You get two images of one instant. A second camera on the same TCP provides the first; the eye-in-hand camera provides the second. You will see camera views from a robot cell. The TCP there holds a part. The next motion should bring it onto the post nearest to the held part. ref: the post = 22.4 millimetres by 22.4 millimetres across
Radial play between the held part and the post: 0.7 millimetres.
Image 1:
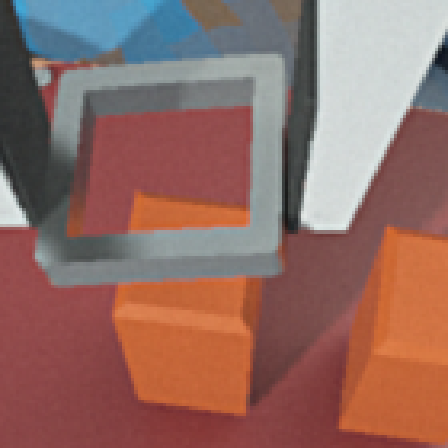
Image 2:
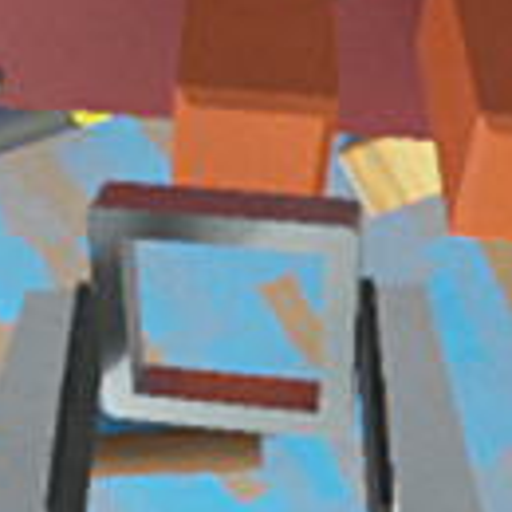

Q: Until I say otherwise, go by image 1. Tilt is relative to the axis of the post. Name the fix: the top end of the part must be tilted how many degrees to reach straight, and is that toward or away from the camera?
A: 8 degrees toward the camera
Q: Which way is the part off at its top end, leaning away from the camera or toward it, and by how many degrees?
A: Away from the camera, 8°
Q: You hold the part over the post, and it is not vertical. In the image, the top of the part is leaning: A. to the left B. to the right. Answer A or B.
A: A
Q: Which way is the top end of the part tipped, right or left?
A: It's tipped left.
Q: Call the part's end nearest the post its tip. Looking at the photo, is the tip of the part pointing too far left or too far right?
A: It's pointing too far right.
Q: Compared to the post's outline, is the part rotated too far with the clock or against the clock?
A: against
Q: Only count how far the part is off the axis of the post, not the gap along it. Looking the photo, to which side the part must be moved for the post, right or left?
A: Right
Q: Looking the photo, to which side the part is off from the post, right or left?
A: Left
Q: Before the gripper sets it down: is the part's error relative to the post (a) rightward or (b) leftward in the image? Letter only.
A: b
